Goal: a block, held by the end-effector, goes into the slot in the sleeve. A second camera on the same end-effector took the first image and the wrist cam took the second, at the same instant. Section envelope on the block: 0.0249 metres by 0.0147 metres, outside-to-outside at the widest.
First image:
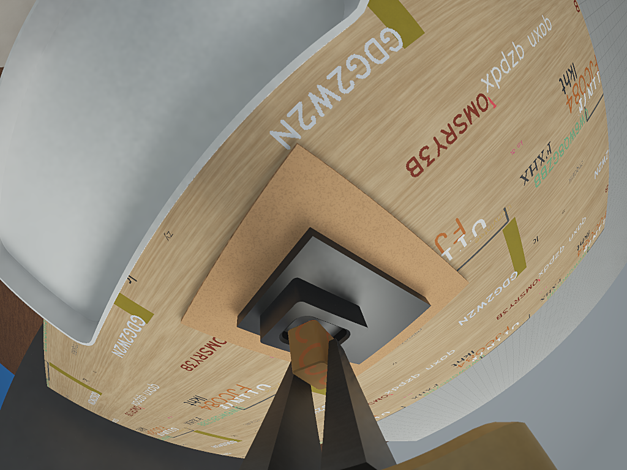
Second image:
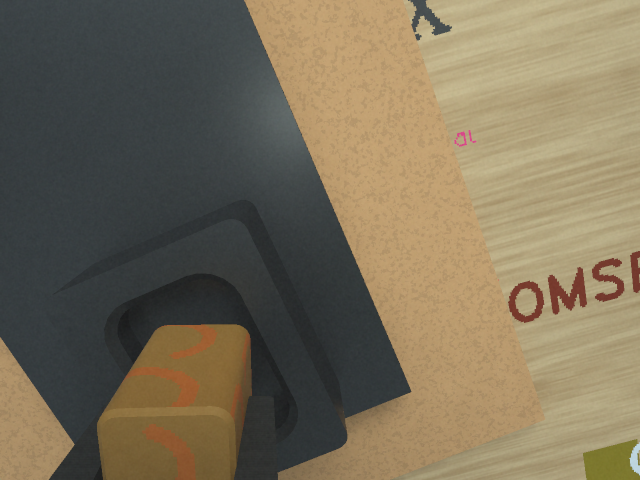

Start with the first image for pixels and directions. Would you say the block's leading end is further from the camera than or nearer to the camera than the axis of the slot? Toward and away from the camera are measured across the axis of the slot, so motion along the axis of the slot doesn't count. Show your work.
The first image: leading end at (313, 336), slot at (315, 336)
The second image: leading end at (205, 395), slot at (204, 376)
Let g be the gap along the axis, d the offset away from the first image's camera, and s the offset to the right in the first image
s ≈ -1.1 mm
In the first image it looks -0.2 mm out along the axis: 0.81 g + 0.59 d = -0.2
In the second image it looks 2.6 mm out along the axis: 0.55 g - 0.84 d - 0.02 s = 2.6
Solving: g = 1.3 mm, d = -2.2 mm
=> Nearer
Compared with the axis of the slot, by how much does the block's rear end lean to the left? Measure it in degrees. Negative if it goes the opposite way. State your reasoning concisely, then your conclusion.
Leading end at (313, 336)
20 mm back along its center line: (320, 373)
If it were straight, that would be at (320, 373)
The difference has a component of 0.4 px to the left
At about 2.4 px/mm, that's 0.4 / 2.4 = 0.2 mm
Its rear end leans asin(0.2 / 20) = 1° that way, so its leading end points to the right
=> 1
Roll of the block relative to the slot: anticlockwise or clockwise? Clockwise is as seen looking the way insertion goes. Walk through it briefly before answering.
Across its leading end, its midline runs from (300, 342) to (326, 331)
Matched to the slot, that would run from (304, 344) to (322, 329)
So it's rolled about 24° clockwise
=> Clockwise
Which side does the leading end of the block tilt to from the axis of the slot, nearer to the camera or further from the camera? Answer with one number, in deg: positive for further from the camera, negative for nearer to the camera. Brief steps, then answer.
If it were straight, the block would be seen about 54° from end-on
It's seen about 55° from end-on
Its rear end leans 55 - 54 = 1° further from the camera, so its leading end points nearer to the camera
=> -1
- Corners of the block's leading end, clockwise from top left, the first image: (287, 330), (314, 318), (336, 342), (312, 352)
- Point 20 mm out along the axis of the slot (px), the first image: (323, 372)
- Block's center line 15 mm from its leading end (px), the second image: (184, 463)
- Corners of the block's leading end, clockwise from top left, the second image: (156, 327), (246, 326), (250, 457), (167, 460)
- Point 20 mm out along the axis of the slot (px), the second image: (172, 469)
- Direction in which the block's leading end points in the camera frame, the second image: [-0.06, -0.25, 0.97]
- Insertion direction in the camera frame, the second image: [-0.05, -0.27, 0.96]
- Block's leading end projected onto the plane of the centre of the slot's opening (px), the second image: (206, 390)
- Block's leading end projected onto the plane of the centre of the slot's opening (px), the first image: (312, 334)
